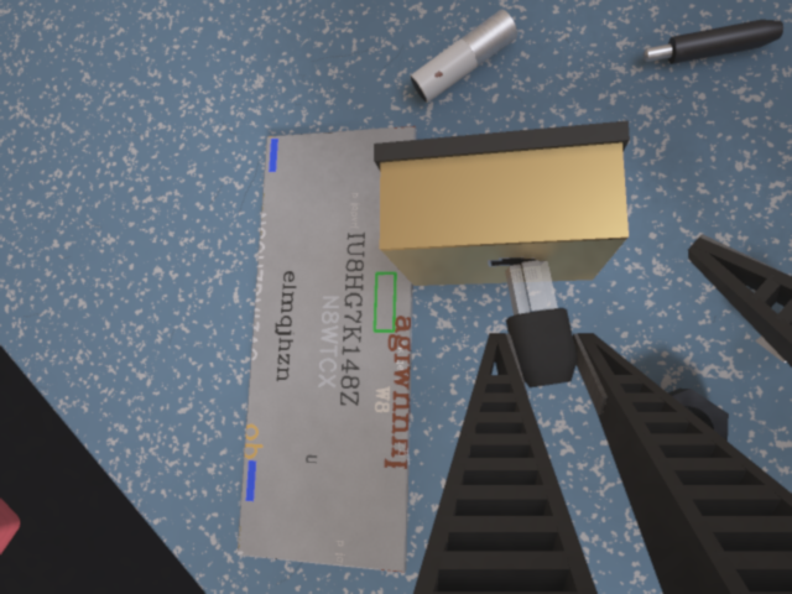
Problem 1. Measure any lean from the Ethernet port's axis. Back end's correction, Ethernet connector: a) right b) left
b
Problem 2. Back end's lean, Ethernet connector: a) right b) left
a
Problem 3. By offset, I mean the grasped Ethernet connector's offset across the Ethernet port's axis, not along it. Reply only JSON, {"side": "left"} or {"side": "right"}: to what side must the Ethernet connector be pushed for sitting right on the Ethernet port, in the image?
{"side": "left"}
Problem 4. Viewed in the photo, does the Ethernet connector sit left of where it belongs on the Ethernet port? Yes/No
No
